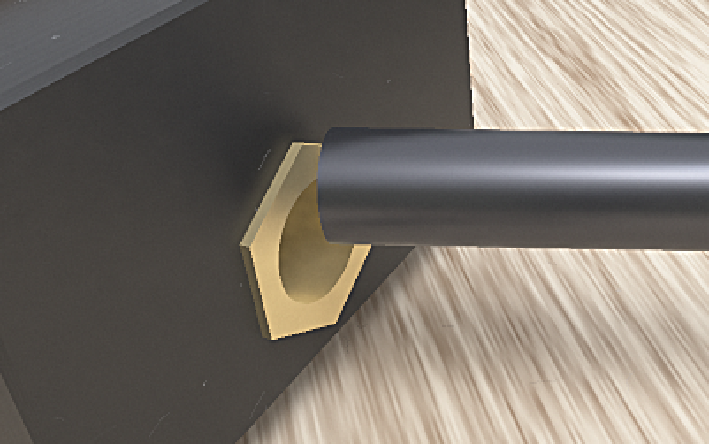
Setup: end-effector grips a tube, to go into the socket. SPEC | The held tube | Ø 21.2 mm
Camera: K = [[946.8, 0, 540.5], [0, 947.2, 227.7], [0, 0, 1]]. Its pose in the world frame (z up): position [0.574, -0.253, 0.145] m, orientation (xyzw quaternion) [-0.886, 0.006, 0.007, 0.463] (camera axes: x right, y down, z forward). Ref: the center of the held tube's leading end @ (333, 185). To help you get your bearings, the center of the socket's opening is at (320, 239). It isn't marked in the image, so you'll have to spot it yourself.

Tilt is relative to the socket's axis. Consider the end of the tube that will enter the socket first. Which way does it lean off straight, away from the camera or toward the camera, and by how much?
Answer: Toward the camera, 16.5°

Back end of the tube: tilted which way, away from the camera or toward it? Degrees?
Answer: Away from the camera, 16.5°

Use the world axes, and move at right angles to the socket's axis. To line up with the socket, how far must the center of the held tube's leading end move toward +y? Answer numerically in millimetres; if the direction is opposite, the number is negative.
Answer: 0

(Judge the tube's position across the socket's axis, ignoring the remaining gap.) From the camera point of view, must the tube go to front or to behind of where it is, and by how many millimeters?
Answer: To behind, 9 mm

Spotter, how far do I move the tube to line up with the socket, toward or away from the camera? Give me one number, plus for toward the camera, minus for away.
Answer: -9 mm

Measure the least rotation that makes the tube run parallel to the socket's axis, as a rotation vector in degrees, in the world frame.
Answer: [0, 0, -21]

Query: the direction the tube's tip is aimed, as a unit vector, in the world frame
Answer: [-1.00, 0.05, 0.01]

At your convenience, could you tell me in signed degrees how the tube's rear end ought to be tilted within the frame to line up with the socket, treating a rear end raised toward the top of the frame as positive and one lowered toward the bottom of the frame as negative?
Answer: -12.9°

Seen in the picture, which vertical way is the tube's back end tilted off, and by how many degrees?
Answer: Up, 12.9°

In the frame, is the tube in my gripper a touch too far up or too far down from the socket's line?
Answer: up

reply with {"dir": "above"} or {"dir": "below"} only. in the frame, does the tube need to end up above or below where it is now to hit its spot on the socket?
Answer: {"dir": "below"}
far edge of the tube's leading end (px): (348, 194)
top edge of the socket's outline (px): (336, 176)
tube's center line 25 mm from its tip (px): (470, 188)
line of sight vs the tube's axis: 75.0°
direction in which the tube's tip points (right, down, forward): [-1.00, -0.02, 0.05]
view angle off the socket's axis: 57.7°
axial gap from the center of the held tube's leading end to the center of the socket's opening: 5 mm
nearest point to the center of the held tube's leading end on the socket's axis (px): (344, 246)
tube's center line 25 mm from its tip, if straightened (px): (455, 214)
